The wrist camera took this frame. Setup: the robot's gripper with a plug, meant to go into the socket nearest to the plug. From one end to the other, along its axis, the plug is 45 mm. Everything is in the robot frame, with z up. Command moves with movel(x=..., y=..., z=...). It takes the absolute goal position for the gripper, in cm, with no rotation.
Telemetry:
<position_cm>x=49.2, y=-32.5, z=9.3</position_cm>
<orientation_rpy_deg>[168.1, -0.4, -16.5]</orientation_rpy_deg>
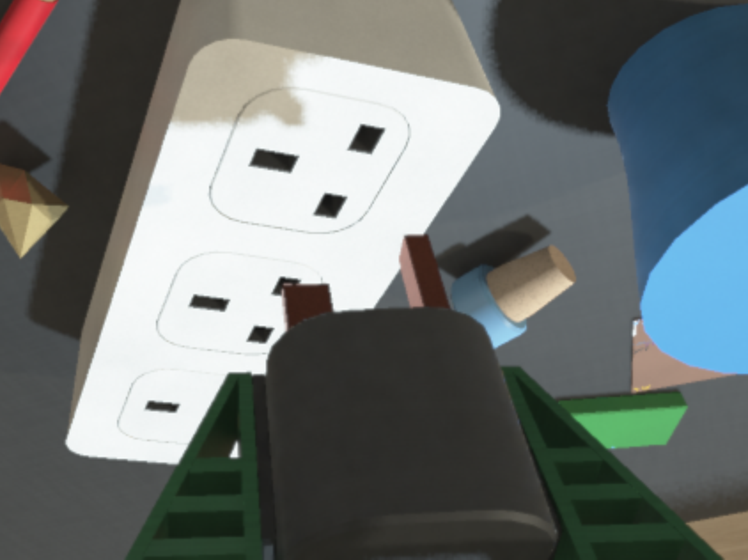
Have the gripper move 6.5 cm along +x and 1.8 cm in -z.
movel(x=55.7, y=-32.5, z=7.5)
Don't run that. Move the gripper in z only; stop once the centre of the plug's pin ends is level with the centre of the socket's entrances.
movel(x=49.2, y=-32.5, z=5.7)
